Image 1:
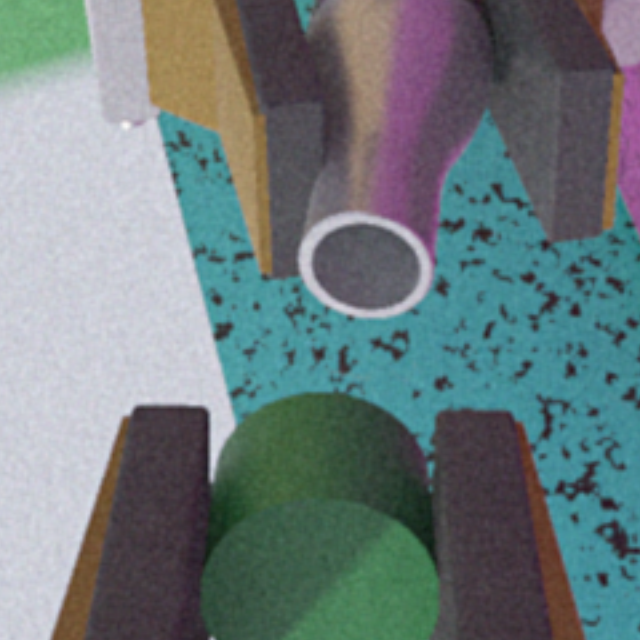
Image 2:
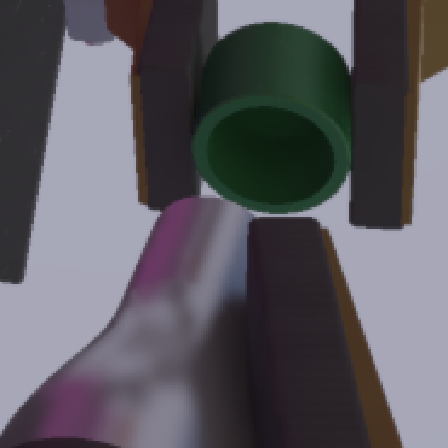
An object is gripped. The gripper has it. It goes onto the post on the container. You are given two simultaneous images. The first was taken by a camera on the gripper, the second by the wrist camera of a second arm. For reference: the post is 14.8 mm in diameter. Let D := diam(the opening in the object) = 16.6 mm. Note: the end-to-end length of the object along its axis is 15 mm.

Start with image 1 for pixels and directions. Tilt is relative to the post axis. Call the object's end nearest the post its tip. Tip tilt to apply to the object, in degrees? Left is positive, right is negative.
-6°
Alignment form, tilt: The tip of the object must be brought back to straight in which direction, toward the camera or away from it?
The tip must be brought back 10° toward the camera.
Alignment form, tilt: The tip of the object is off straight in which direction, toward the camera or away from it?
The tip is off straight by 10° away from the camera.
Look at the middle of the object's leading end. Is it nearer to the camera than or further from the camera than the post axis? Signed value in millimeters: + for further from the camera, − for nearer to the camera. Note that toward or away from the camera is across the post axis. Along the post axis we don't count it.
4
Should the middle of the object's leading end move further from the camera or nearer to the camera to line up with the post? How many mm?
Nearer, 4 mm
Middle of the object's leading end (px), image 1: (321, 482)
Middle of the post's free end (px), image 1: (365, 267)
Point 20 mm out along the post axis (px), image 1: (344, 405)
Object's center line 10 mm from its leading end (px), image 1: (320, 559)
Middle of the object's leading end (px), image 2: (270, 156)
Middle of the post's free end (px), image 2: (214, 251)
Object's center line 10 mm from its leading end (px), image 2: (274, 104)
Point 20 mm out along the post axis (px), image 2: (250, 152)
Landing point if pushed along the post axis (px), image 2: (227, 285)
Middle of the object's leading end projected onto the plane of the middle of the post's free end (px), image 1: (352, 295)
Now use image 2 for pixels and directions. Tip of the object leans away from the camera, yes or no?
Yes
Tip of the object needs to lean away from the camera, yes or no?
No
